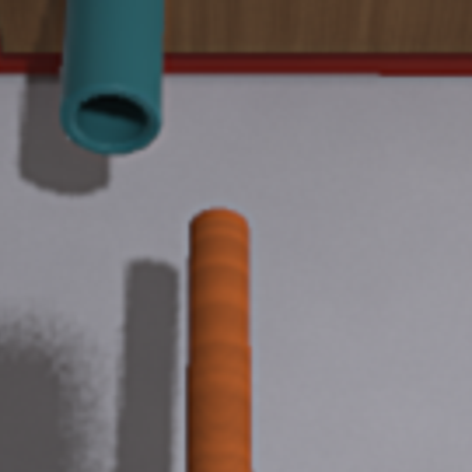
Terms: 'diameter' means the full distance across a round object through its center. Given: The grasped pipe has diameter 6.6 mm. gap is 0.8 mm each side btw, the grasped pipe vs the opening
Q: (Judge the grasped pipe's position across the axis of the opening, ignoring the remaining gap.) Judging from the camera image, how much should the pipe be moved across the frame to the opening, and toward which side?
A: 12.1 mm toward the left
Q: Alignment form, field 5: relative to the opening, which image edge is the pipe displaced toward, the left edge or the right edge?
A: Right edge
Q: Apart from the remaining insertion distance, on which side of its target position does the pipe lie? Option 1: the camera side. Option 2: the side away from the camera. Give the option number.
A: 1
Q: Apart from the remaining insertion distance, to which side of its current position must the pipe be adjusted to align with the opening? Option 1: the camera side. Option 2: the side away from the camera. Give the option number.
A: 2
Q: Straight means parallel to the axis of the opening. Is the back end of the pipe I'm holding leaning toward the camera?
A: Yes.
